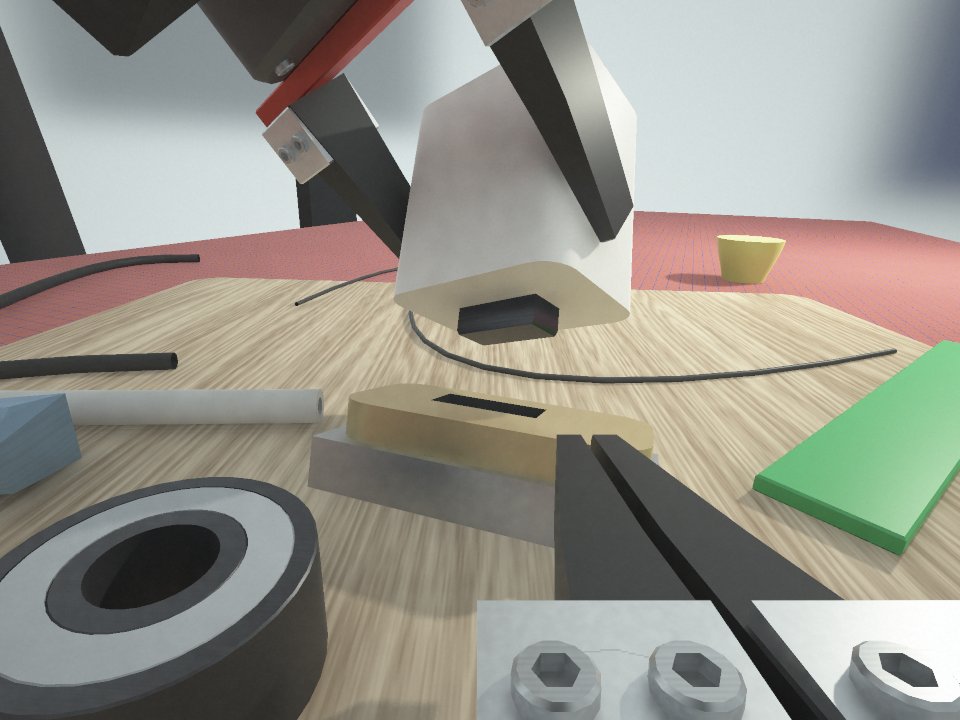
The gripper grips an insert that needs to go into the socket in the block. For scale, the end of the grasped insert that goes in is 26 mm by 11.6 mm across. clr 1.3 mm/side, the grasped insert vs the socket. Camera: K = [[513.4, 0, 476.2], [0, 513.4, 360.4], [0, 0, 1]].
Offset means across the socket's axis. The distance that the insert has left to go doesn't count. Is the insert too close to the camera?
No.

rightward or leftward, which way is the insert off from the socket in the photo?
rightward

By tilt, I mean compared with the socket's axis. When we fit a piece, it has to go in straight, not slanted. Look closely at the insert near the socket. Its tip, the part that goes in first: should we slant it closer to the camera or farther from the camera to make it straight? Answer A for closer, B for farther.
B

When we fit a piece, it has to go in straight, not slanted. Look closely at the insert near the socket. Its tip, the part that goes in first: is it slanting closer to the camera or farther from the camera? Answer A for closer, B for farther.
A

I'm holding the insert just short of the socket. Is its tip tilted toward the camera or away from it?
Toward the camera.
